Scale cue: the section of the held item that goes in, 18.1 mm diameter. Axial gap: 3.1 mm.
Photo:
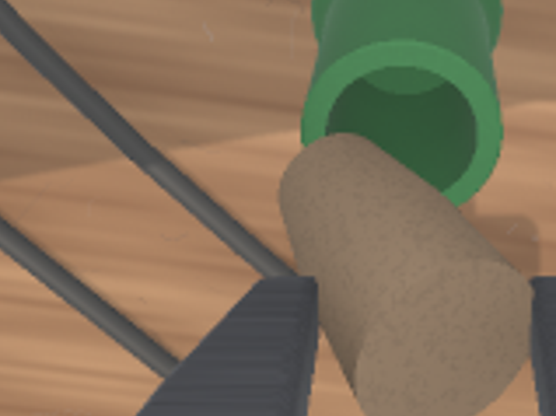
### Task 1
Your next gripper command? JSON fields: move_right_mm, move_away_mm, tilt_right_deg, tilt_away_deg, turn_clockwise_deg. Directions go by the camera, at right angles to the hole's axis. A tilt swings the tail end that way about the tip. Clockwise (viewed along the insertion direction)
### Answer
{"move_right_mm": 7.6, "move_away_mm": -5.7, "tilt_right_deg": -26, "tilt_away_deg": 1, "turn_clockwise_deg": 0}

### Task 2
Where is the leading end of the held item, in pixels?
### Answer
[332, 184]

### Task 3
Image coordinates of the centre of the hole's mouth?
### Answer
[401, 135]

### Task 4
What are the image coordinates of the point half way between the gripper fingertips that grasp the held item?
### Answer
[423, 306]

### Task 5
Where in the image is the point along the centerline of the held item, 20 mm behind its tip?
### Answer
[403, 283]

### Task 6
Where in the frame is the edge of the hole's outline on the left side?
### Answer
[325, 127]

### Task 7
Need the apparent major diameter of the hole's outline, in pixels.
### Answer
152 px

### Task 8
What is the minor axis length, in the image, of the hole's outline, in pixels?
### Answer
135 px

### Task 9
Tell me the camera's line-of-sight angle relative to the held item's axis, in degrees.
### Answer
38°

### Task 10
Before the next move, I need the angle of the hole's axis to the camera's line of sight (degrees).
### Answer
28°

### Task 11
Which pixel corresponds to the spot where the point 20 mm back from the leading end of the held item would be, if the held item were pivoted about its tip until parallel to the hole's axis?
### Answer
[315, 289]

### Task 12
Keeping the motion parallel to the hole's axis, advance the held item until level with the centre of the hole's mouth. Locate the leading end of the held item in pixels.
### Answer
[335, 171]
